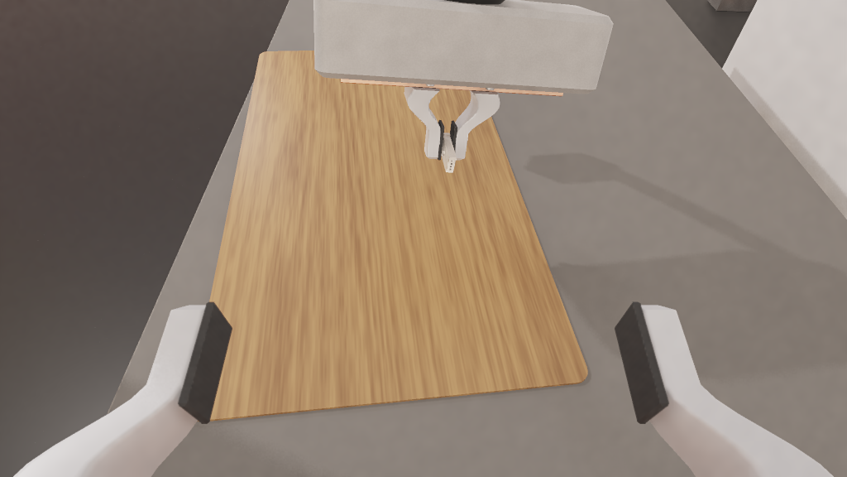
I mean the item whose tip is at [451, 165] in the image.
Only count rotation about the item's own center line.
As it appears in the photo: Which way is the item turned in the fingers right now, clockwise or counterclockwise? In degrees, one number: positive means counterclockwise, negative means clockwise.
-3
